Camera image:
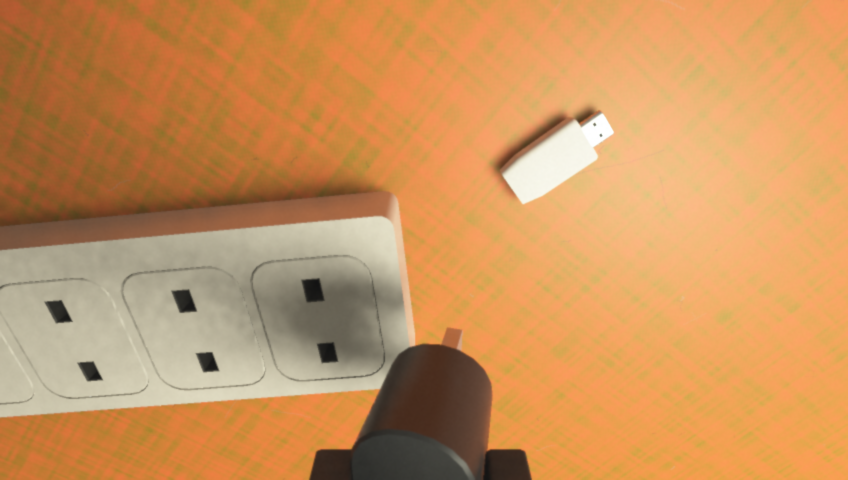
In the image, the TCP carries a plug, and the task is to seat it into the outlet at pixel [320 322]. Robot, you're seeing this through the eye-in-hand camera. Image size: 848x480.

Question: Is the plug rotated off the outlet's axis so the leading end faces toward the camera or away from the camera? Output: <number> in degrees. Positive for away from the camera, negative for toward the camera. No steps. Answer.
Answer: -3
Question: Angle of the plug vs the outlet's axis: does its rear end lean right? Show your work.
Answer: Leading end at [453, 369]
30 mm back along its center line: [425, 466]
If it were straight, that would be at [462, 468]
The difference has a component of 35.7 px left
At about 4.75 px/mm, that's 35.7 / 4.75 = 7.5 mm
Its rear end leans asin(7.5 / 30) = 14° that way, so its leading end points right
Final answer: no
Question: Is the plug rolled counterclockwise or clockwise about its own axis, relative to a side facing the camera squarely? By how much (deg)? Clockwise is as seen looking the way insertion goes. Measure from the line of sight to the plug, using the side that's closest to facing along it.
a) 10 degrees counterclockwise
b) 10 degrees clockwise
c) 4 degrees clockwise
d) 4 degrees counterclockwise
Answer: a
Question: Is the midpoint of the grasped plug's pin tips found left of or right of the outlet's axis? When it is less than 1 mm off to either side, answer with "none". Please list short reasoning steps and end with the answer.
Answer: Leading end at [453, 369], outlet at [320, 322]
Gap along the axis ≈ 13.2 mm
Pushed straight in, it lands at [450, 339]
Its miss has a component of 131.1 px right
Scale that way ≈ 3.4 px/mm
Offset = 131.1 / 3.4 = 38.6 mm
Final answer: right
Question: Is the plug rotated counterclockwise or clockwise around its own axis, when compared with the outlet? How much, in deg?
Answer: clockwise, 6 degrees
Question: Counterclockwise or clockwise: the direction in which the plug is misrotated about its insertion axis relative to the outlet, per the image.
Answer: clockwise
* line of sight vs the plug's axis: 43 degrees
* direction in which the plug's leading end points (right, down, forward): [0.26, -0.42, 0.87]
